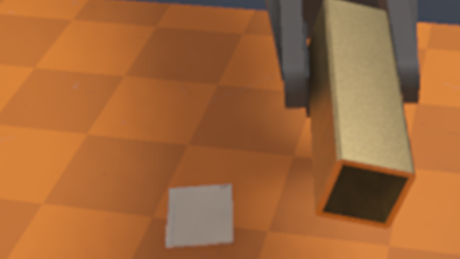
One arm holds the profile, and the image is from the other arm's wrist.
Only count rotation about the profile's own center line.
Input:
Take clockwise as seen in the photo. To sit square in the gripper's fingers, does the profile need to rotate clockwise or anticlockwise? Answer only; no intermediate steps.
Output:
anticlockwise
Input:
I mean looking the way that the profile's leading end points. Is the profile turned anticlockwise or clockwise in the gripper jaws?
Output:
anticlockwise
